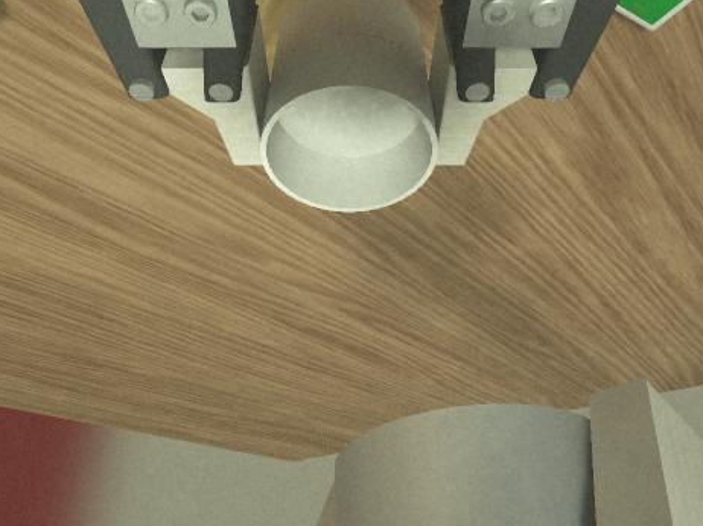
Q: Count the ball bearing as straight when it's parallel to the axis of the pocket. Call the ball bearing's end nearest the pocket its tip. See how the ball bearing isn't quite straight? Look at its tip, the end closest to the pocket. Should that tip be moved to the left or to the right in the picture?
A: Right
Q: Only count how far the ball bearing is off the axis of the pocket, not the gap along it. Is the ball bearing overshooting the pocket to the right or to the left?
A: right
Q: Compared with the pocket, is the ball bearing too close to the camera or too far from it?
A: Too close
